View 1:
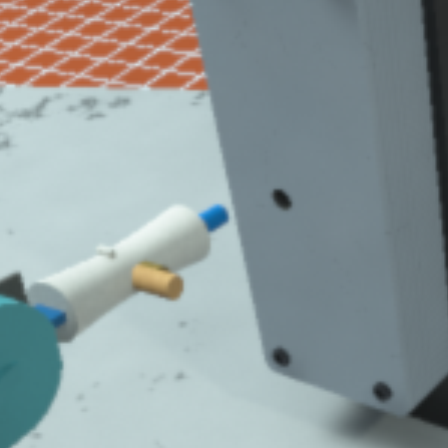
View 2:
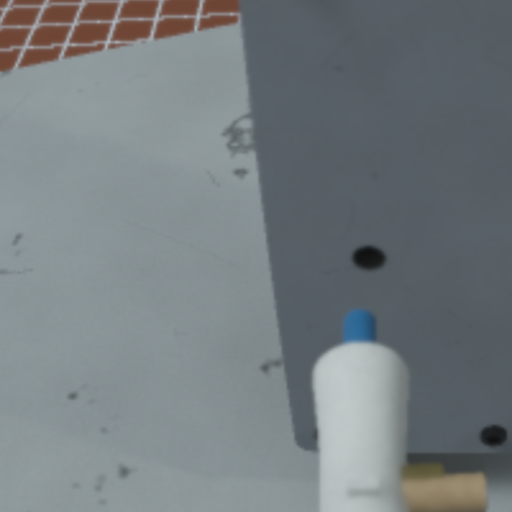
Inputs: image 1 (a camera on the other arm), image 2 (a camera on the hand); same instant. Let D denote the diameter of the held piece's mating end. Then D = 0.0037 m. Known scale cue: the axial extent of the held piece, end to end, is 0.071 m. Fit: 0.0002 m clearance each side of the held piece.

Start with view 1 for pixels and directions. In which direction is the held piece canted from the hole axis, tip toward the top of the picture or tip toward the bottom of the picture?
Down
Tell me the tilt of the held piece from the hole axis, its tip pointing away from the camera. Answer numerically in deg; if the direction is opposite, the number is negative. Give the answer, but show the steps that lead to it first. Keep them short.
Tip at (221, 214)
30 mm back along its center line: (108, 280)
If it were straight, that would be at (103, 297)
The difference has a component of 12.3 px nearer to the camera
At about 3.21 px/mm, that's 12.3 / 3.21 = 3.8 mm
Its back end leans asin(3.8 / 30) = 7° that way, so its tip points further from the camera
Answer: 7
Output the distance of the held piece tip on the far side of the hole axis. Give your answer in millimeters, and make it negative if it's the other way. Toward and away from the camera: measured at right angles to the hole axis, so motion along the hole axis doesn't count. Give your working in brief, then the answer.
View 1: tip at (221, 214), hole at (281, 199)
View 2: tip at (359, 320), hole at (369, 258)
Let g be the gap along the axis, d the offset away from view 1's camera, and s the offset downward in view 1
s ≈ -4.2 mm
In view 1 it looks 10.3 mm out along the axis: 0.77 g + 0.64 d + 0.01 s = 10.3
In view 2 it looks -0.6 mm across the axis (right is positive): -0.75 d + 0.66 s = -0.6
Solving: g = 15.8 mm, d = -2.9 mm
Answer: -2.9
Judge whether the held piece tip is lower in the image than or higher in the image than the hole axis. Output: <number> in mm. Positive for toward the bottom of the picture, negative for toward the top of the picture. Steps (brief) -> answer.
Tip at (221, 214), hole at (281, 199)
Gap along the axis ≈ 15.8 mm
Pushed straight in, it lands at (276, 175)
Its miss has a component of 23.2 px toward the top of the picture
Scale that way ≈ 5.53 px/mm
Offset = 23.2 / 5.53 = 4.2 mm
Answer: -4.2
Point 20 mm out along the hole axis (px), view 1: (212, 250)
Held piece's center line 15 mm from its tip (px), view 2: (361, 412)
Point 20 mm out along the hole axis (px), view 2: (361, 376)
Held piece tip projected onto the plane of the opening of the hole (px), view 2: (365, 229)
